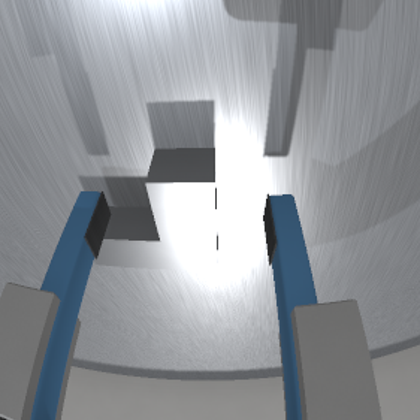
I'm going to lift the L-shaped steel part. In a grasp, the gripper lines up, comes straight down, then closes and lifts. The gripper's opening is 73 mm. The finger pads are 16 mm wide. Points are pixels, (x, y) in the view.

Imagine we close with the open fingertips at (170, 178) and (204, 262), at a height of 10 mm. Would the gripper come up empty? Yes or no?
Yes
